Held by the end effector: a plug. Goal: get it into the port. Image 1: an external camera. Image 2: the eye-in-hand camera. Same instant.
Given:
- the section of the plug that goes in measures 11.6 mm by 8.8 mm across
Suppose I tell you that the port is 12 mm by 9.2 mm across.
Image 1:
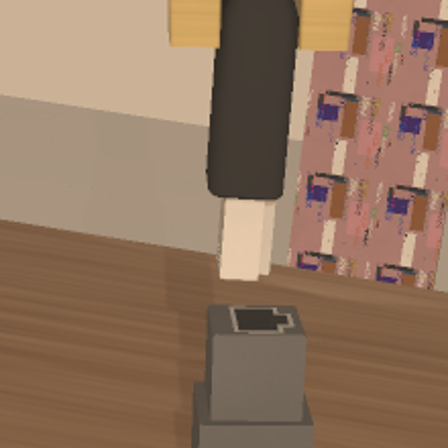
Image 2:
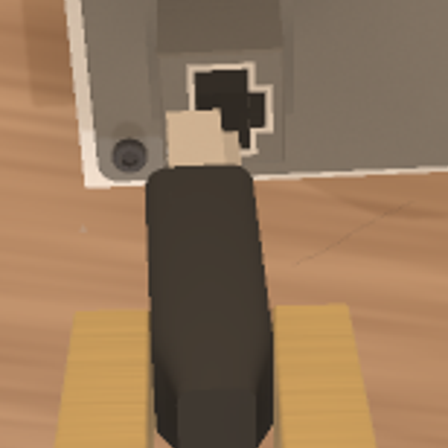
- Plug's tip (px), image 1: (236, 269)
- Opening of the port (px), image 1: (255, 319)
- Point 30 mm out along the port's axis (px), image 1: (263, 152)
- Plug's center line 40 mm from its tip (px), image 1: (255, 39)
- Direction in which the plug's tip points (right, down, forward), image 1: [-0.08, 0.90, 0.43]
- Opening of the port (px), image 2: (222, 111)
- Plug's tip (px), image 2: (194, 149)
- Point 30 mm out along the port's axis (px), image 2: (227, 244)
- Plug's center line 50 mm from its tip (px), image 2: (216, 420)
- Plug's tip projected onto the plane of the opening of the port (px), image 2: (193, 111)
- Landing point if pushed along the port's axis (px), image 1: (234, 319)

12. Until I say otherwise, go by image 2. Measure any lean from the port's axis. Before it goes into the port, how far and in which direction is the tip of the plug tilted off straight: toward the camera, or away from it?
2° toward the camera

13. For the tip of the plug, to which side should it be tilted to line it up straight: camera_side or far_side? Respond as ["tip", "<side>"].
["tip", "far_side"]

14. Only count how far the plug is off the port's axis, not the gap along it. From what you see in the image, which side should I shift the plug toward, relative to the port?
The right

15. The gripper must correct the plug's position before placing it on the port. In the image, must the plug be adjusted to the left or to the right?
To the right

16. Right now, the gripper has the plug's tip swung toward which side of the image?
Left

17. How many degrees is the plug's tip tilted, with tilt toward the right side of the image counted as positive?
-2°

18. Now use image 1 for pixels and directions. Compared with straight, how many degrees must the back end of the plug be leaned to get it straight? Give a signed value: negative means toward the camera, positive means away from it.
+2°
